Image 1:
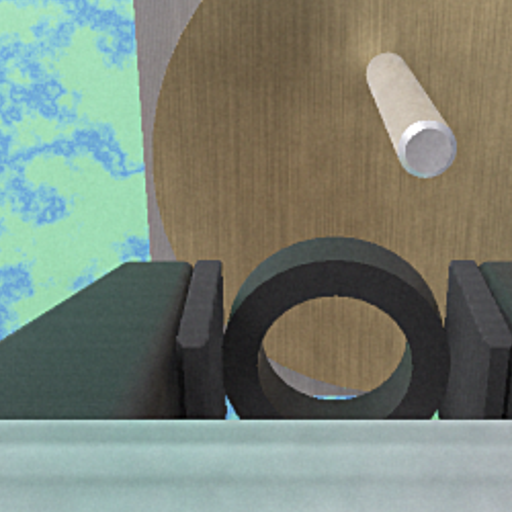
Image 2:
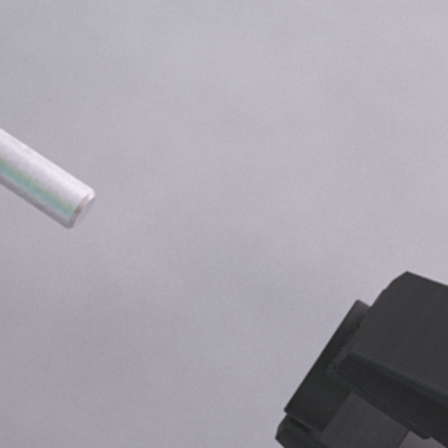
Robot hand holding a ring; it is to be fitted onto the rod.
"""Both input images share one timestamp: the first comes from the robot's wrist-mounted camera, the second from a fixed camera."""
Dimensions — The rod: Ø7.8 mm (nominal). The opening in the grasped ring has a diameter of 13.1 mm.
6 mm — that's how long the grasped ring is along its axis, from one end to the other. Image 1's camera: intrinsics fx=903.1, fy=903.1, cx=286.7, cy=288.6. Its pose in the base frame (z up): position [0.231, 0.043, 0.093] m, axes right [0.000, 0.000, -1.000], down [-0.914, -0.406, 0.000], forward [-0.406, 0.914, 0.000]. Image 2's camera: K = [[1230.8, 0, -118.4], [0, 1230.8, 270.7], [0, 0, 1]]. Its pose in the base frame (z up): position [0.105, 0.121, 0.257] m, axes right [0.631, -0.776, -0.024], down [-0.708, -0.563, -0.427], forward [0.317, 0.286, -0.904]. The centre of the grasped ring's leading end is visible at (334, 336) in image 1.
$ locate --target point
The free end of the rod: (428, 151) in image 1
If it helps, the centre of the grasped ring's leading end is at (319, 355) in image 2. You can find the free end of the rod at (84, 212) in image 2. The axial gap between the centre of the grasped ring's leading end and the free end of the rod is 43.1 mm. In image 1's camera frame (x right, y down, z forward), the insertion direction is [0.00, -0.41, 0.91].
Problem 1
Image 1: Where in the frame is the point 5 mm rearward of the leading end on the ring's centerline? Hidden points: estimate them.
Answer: (334, 361)
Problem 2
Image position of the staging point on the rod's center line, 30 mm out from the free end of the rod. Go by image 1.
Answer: (470, 229)
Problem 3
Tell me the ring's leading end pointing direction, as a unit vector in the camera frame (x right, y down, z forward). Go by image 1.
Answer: [0.04, -0.38, 0.92]
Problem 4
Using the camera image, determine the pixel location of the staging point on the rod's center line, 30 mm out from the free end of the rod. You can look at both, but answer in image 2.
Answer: (238, 315)
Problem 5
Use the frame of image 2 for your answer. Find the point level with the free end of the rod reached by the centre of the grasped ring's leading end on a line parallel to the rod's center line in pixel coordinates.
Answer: (75, 193)
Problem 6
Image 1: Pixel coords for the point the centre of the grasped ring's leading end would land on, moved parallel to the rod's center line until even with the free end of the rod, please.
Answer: (318, 190)
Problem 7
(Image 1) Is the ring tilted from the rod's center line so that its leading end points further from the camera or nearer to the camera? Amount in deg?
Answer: 2 degrees further
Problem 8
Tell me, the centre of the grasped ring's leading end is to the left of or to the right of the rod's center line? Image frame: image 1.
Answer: Left
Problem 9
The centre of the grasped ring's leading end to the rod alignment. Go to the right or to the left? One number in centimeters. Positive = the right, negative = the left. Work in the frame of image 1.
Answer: +1.53
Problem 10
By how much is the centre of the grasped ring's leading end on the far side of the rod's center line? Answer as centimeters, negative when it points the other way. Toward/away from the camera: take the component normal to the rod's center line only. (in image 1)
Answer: +0.07
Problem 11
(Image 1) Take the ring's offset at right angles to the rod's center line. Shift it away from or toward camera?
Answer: Toward
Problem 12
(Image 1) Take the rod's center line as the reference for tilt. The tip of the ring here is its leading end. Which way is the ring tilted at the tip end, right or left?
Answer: Right
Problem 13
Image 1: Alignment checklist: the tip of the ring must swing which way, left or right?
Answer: left
